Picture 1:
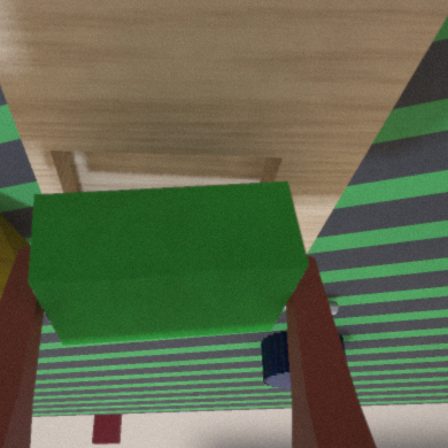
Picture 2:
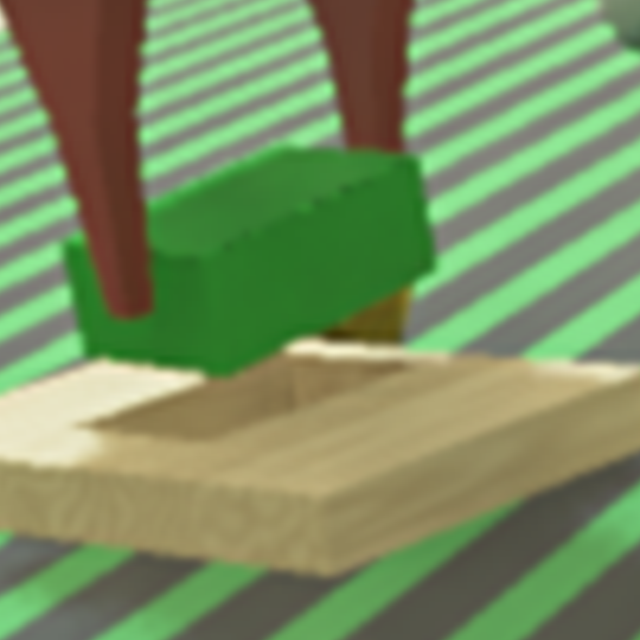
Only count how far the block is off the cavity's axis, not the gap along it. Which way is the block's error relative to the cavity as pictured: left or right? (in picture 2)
Right
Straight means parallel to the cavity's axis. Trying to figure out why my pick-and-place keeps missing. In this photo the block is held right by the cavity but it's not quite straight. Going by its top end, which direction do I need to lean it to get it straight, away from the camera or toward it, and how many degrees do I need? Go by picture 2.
Away from the camera, 5.7°
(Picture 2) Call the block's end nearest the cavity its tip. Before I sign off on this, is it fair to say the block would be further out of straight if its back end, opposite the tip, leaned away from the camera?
No
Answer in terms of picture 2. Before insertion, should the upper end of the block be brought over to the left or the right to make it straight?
right
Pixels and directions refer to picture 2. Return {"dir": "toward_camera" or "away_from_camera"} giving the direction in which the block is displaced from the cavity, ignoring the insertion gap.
{"dir": "toward_camera"}
